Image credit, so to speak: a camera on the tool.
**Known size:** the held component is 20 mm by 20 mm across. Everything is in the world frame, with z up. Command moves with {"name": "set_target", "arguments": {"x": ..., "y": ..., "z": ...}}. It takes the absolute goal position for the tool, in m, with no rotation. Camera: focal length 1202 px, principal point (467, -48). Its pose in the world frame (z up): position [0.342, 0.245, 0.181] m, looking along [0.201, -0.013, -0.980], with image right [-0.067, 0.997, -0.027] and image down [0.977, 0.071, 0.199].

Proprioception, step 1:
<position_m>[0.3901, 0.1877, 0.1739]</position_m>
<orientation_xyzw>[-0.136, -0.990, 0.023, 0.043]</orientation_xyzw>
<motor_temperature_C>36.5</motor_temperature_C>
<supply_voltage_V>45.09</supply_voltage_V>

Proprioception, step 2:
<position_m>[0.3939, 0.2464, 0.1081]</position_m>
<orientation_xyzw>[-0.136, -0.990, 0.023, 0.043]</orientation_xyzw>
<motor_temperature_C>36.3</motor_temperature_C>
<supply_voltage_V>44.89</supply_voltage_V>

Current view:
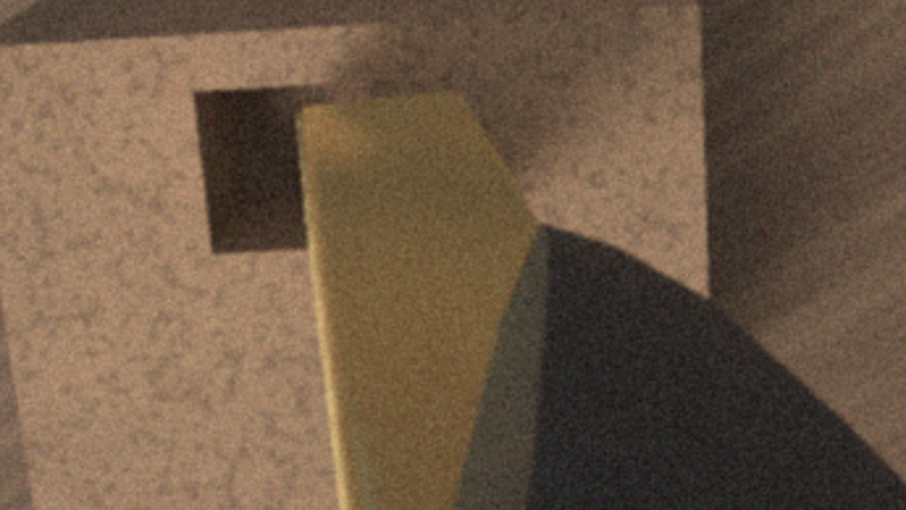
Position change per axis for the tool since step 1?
[0.0038, 0.0587, -0.0658]

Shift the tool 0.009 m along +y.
{"name": "set_target", "arguments": {"x": 0.3939, "y": 0.2554, "z": 0.1081}}
